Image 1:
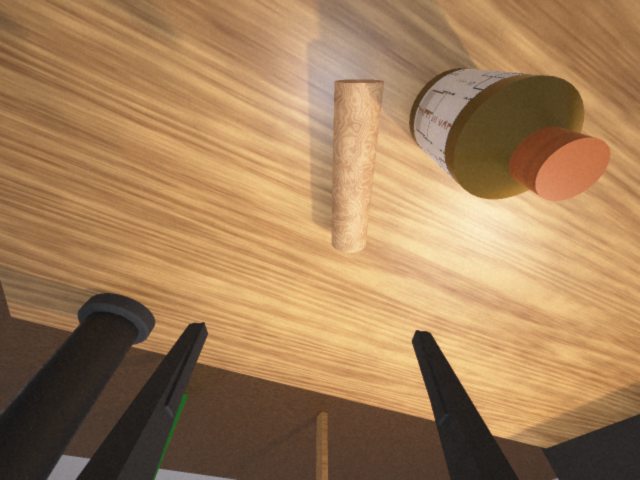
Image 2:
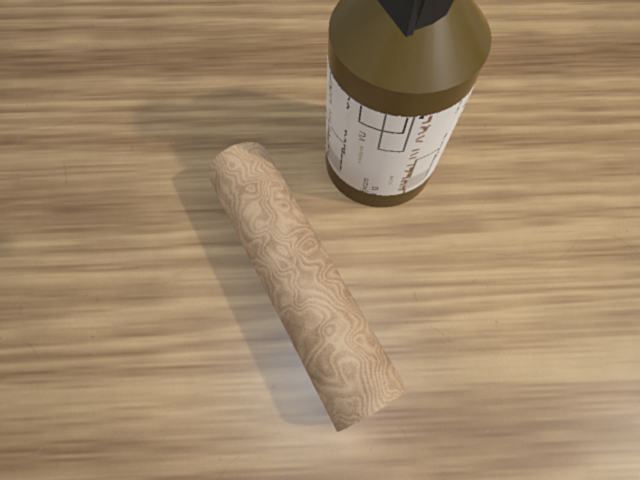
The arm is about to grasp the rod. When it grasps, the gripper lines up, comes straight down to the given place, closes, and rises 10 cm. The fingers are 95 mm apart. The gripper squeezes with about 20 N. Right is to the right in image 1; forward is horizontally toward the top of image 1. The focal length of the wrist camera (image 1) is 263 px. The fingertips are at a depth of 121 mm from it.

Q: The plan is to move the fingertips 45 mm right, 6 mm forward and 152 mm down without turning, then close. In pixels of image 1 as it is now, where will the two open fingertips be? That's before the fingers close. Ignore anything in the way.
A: (313, 183) and (416, 188)

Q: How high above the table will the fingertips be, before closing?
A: 16 mm

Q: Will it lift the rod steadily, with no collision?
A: Yes

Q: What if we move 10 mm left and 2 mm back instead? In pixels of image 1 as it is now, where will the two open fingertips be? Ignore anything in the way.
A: (185, 330) and (390, 337)

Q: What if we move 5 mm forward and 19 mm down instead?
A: (217, 289) and (404, 296)

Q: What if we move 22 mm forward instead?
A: (193, 294) and (423, 303)

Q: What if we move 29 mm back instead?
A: (220, 363) and (402, 369)
